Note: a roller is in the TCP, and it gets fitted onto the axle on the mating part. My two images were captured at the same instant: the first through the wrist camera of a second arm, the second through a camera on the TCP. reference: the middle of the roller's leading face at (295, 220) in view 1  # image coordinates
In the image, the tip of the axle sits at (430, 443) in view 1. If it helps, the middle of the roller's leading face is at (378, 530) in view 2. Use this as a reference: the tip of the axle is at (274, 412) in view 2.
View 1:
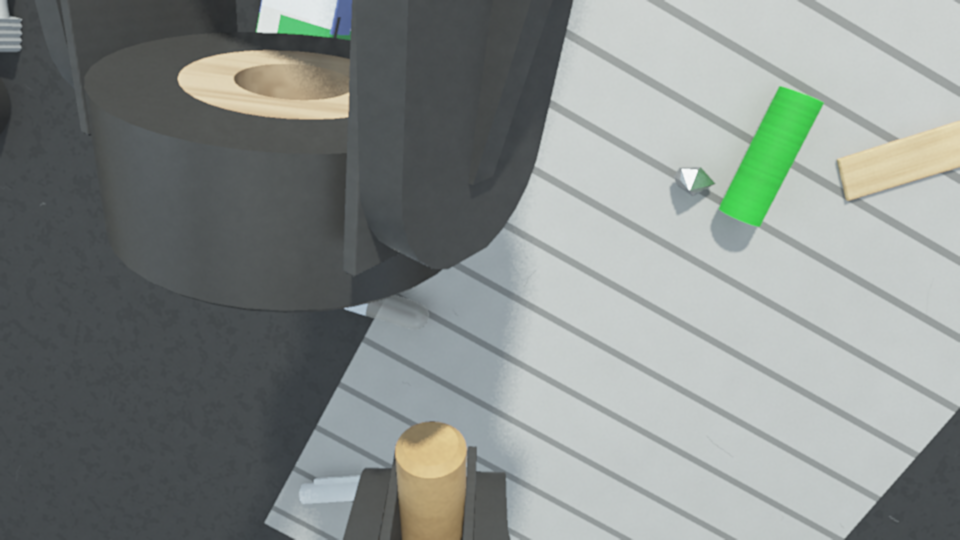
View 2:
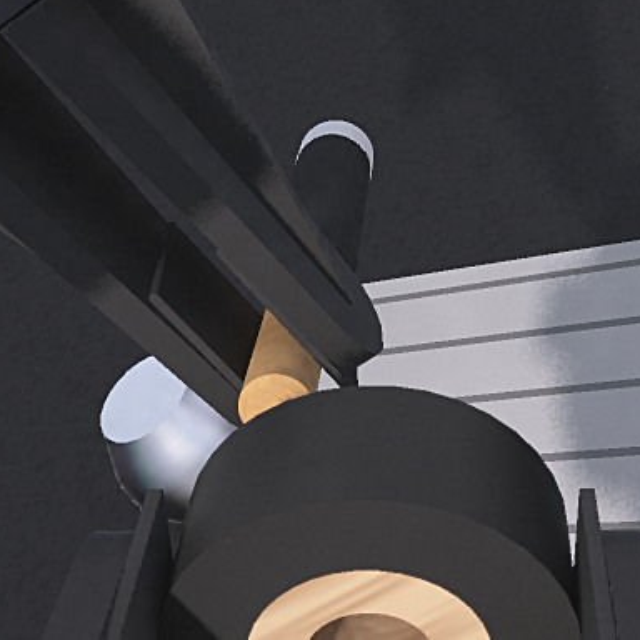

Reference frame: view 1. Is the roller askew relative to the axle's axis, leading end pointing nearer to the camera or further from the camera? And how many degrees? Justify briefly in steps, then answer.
If it were straight, the roller would be seen about 57° from end-on
It's seen about 63° from end-on
Its rear end leans 63 - 57 = 6° further from the camera, so its leading end points nearer to the camera
Answer: 6° nearer
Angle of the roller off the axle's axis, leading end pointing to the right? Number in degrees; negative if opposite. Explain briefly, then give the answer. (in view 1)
Leading end at (295, 220)
10 mm back along its center line: (295, 138)
If it were straight, that would be at (283, 142)
The difference has a component of 11.6 px to the right
At about 9.58 px/mm, that's 11.6 / 9.58 = 1.2 mm
Its rear end leans asin(1.2 / 10) = 7° that way, so its leading end points to the left
Answer: -7
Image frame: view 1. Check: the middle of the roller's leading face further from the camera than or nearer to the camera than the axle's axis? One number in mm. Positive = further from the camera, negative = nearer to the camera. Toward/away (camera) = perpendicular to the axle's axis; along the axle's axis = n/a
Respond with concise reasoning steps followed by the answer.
View 1: leading end at (295, 220), axle at (430, 443)
View 2: leading end at (378, 530), axle at (274, 412)
Let g be the gap along the axis, d the offset away from view 1's camera, and s the offset to the right in view 1
s ≈ -14.0 mm
In view 1 it looks 25.5 mm out along the axis: 0.63 g + 0.77 d + 0.08 s = 25.5
In view 2 it looks 13.2 mm across the axis (right is positive): 0.88 d - 0.48 s = 13.2
Solving: g = 33.3 mm, d = 7.4 mm
Answer: +7.4
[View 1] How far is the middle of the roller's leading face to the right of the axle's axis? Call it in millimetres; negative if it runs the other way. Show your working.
Leading end at (295, 220), axle at (430, 443)
Gap along the axis ≈ 33.3 mm
Pushed straight on, it lands at (326, 415)
Its miss has a component of 101.3 px to the left
Scale that way ≈ 7.25 px/mm
Offset = 101.3 / 7.25 = 14.0 mm
Answer: -14.0
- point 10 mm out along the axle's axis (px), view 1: (429, 393)
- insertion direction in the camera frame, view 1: [-0.02, 0.79, 0.61]
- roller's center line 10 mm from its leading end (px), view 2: (373, 606)
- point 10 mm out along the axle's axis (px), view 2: (264, 453)
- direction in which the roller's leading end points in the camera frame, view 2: [-0.01, -0.48, 0.88]
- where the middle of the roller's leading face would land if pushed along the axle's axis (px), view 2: (389, 376)
